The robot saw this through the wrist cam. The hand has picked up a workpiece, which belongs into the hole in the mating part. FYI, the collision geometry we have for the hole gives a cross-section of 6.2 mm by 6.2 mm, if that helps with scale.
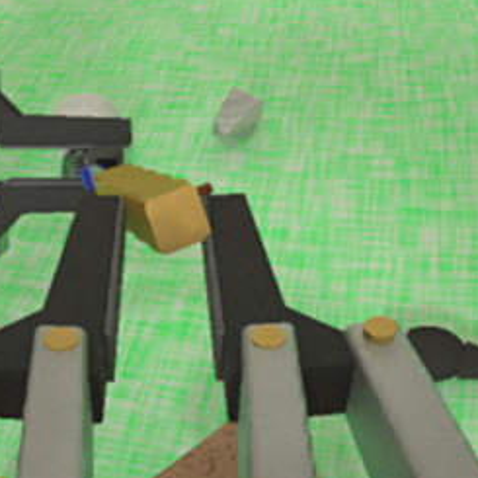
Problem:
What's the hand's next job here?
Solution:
Tilt the workpiece's tail end 10° left and 3° toward the bottom of the picture, pivoting on its tip. Turn it 16° clockwise, as seen from its tail end. Move the workpiece 0.50 cm right and 0.14 cm toward the top of the picture. Then slide it straight in.

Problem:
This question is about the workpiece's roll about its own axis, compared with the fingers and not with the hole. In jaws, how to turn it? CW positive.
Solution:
+18°

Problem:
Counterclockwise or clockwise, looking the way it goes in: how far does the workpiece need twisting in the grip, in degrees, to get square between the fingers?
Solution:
clockwise, 18 degrees
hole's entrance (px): (106, 169)
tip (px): (89, 175)
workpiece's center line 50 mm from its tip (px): (129, 195)
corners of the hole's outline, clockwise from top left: (95, 159), (116, 158), (117, 179), (96, 180)
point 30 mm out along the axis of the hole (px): (109, 186)
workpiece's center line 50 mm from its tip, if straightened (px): (89, 209)
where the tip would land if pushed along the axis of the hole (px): (89, 174)
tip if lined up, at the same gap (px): (106, 170)
